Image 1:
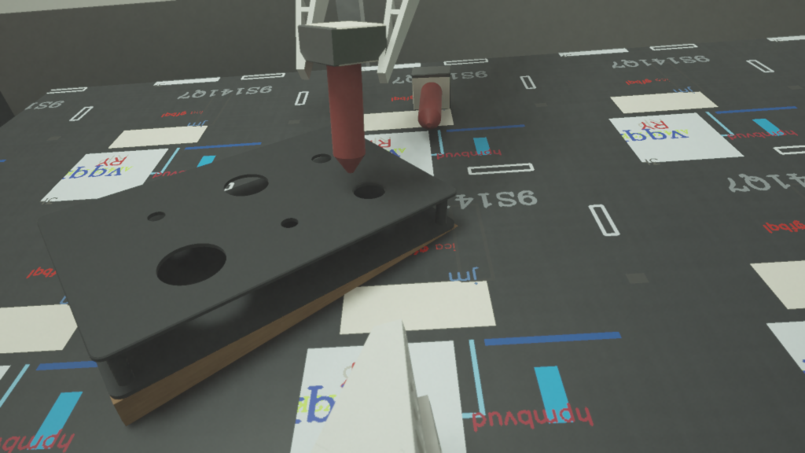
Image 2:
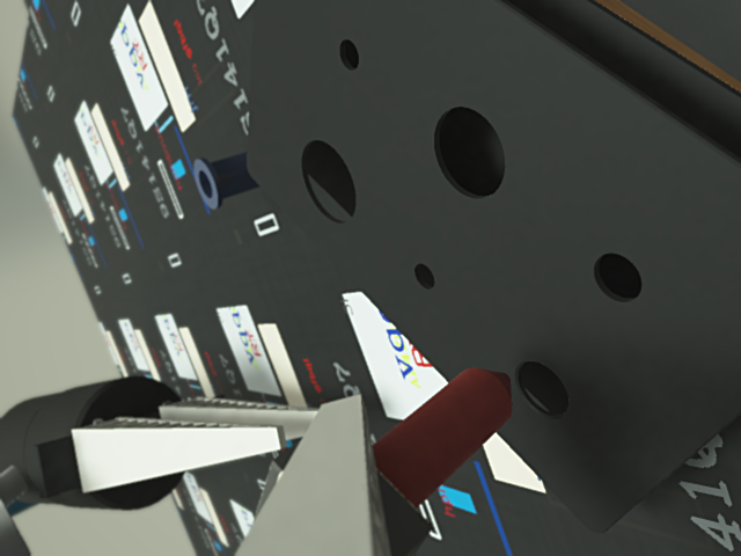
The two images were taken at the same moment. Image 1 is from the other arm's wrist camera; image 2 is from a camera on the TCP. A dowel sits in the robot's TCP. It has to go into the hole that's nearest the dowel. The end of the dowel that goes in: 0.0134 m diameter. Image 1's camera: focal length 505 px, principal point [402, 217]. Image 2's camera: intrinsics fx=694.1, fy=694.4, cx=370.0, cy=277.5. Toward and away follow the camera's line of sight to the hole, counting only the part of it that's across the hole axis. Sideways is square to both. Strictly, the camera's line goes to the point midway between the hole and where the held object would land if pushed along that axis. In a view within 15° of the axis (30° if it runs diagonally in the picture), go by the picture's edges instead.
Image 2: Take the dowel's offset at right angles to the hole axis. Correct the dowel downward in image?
Yes
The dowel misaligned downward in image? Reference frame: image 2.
No
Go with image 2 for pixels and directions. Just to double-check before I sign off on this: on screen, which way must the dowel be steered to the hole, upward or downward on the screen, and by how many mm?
Downward, 6.5 mm
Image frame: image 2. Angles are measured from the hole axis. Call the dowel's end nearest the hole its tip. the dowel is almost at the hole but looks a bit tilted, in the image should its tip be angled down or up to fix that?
its tip should be angled down.
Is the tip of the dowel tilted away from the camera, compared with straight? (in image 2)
Yes
